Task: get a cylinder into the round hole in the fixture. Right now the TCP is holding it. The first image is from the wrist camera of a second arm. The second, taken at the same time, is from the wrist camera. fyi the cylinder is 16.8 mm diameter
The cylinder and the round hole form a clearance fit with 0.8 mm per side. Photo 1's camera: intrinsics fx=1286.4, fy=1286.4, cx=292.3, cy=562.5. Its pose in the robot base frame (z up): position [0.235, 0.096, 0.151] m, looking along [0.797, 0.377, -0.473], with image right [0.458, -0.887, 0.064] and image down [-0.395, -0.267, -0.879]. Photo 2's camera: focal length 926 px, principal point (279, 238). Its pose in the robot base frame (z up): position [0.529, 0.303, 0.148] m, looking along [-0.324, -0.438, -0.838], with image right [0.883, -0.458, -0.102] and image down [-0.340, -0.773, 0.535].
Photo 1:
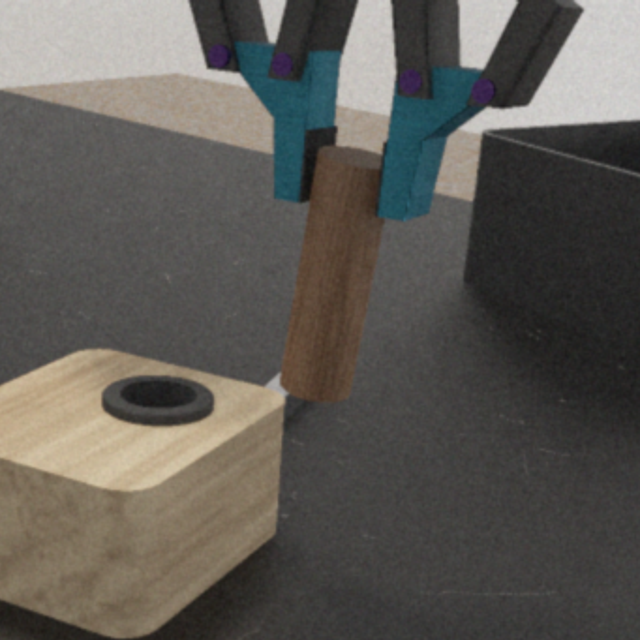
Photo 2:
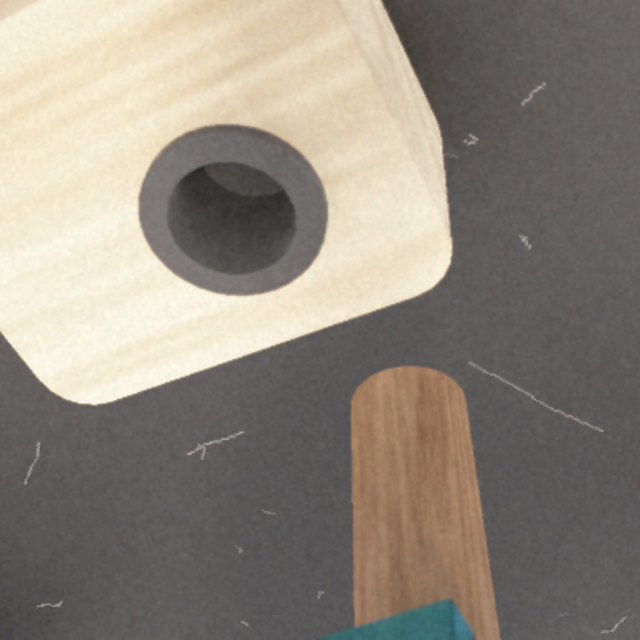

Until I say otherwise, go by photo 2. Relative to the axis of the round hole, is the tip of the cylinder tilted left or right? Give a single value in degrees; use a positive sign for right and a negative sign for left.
-3
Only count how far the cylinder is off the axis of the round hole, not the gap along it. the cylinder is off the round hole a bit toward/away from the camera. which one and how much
away, 24.9 mm
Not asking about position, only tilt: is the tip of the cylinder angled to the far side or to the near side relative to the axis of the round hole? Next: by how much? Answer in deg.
Near side, 5 degrees
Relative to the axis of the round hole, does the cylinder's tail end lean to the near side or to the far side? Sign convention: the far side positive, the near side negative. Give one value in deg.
+5
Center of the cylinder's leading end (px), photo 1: (314, 387)
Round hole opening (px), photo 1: (158, 394)
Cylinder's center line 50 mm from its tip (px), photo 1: (354, 173)
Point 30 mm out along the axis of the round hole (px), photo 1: (160, 270)
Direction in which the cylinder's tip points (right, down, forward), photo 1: [-0.16, 0.85, 0.51]
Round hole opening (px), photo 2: (231, 220)
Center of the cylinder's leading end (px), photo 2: (408, 406)
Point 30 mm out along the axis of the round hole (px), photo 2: (192, 358)
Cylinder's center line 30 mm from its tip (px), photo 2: (423, 593)
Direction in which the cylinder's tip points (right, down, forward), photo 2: [0.05, -0.61, 0.79]
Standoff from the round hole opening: 6.5 mm
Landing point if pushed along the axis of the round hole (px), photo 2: (407, 377)
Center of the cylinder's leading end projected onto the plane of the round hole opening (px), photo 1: (312, 413)
